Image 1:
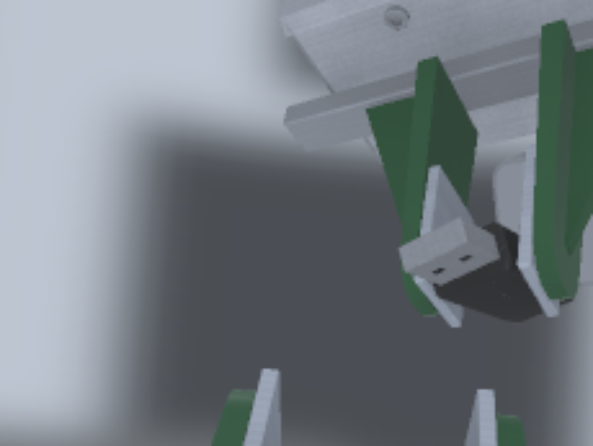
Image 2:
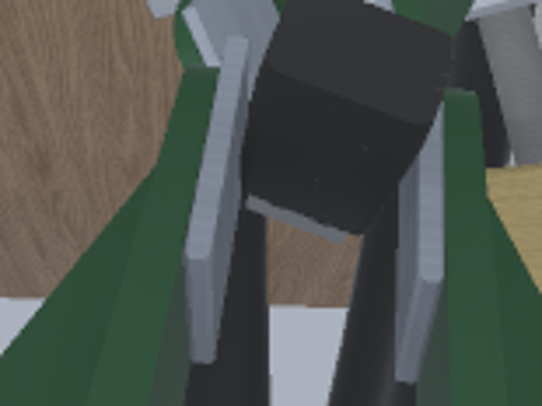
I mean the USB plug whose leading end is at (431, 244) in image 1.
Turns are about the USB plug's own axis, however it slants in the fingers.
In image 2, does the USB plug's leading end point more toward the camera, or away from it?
Away
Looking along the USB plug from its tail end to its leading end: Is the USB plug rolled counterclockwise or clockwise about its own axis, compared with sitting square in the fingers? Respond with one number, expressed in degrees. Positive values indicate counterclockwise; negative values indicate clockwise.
-14
